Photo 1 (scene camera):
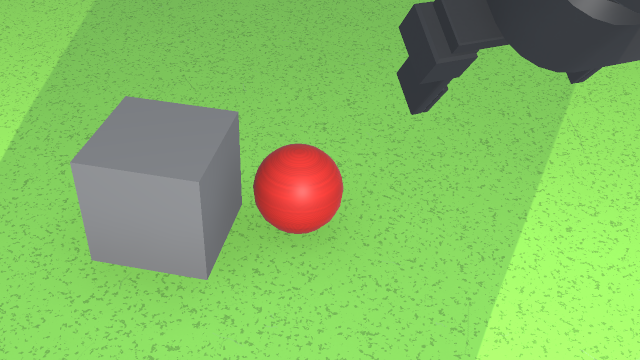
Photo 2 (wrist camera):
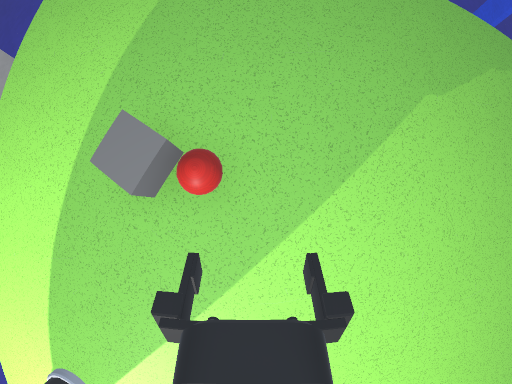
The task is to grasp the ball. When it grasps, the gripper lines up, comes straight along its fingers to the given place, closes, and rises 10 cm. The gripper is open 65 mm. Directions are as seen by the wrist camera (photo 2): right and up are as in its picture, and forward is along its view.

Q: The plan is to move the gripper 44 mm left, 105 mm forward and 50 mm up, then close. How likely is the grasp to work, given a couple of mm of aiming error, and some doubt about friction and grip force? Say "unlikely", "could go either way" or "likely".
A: could go either way

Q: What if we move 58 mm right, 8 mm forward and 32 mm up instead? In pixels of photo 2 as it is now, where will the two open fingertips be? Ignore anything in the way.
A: (293, 210) and (383, 209)

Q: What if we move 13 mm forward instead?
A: (204, 257) and (301, 257)

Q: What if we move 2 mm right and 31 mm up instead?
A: (201, 212) and (308, 212)

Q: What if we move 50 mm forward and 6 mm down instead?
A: (213, 253) and (293, 253)
